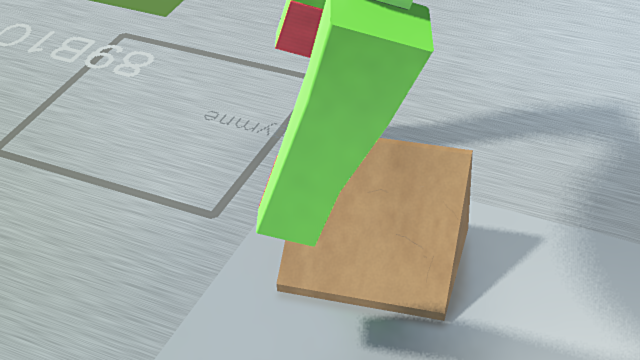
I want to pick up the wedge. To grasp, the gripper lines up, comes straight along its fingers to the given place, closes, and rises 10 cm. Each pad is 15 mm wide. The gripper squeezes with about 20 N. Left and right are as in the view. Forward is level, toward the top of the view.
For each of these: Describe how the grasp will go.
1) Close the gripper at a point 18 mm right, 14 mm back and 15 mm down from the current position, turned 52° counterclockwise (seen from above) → It's held firmly, and lifts cleanly.
